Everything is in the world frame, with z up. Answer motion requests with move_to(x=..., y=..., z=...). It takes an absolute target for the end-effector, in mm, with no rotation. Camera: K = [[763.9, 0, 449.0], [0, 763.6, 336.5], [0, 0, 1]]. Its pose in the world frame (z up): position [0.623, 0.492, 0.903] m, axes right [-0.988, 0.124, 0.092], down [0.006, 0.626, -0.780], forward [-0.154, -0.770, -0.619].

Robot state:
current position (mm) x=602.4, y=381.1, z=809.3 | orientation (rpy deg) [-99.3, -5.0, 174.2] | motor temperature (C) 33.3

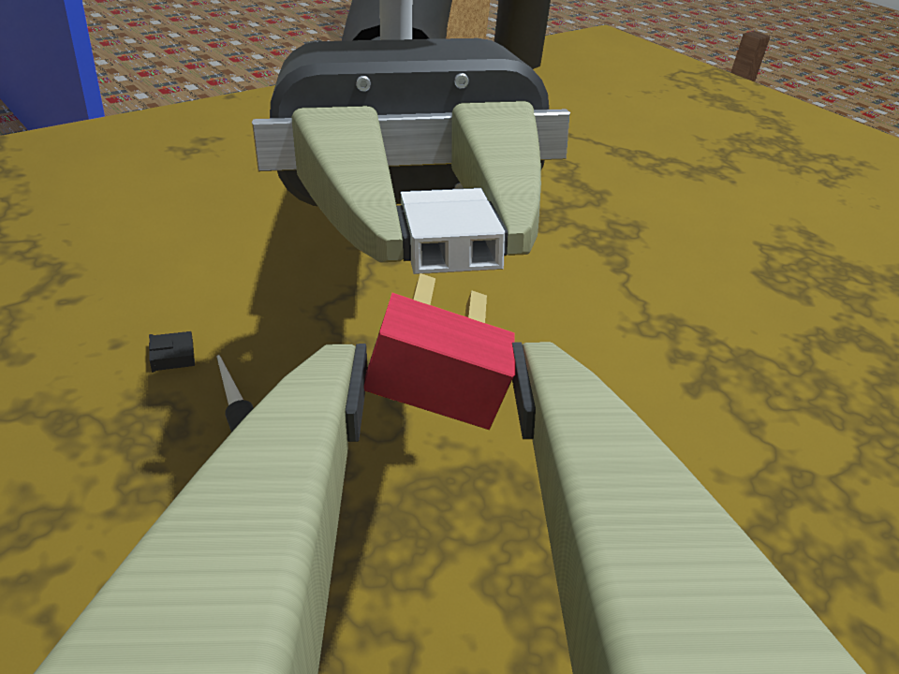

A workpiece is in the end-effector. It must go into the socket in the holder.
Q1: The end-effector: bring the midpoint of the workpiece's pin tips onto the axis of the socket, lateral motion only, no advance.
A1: move_to(x=599.0, y=380.4, z=813.1)

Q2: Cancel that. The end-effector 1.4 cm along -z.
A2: move_to(x=602.4, y=381.1, z=795.3)
